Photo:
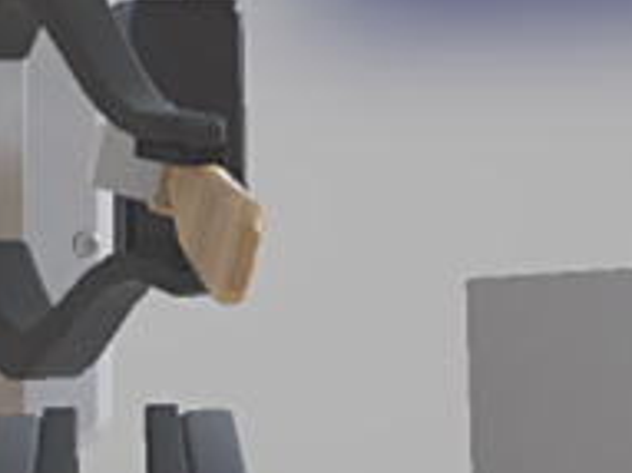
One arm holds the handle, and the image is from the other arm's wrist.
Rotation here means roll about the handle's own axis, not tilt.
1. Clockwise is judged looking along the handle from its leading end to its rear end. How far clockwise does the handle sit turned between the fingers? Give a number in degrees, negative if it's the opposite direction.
13.9
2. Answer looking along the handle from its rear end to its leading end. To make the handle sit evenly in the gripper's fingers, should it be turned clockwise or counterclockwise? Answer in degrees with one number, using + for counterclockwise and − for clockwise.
-13.9
